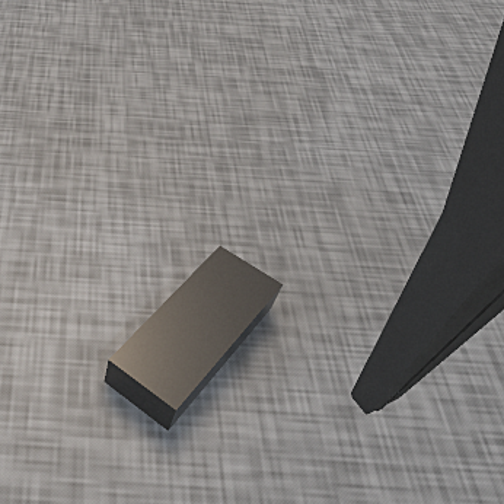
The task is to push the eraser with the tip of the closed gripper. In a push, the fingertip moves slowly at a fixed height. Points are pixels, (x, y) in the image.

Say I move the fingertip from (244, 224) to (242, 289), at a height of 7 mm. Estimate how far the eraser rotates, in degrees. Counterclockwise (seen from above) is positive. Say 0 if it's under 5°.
-9
